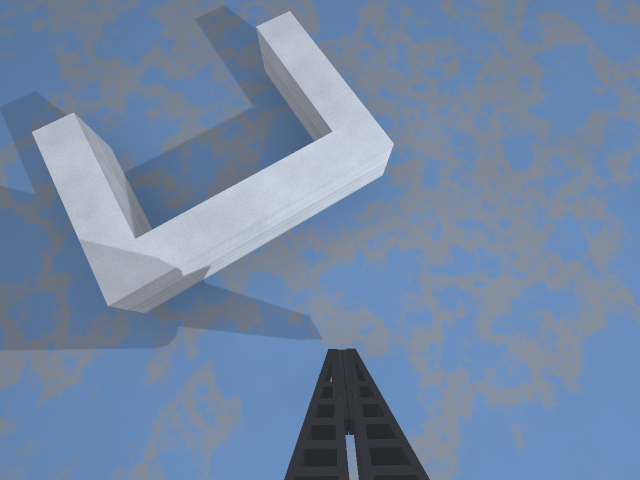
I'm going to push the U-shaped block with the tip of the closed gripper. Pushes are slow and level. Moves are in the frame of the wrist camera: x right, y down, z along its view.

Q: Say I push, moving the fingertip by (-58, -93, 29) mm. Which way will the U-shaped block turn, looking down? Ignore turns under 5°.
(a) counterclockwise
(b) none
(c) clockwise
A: b

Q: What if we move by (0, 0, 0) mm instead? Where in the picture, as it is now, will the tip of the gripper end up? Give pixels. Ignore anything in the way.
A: (342, 356)

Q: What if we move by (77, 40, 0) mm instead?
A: (501, 439)

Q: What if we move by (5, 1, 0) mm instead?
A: (352, 358)
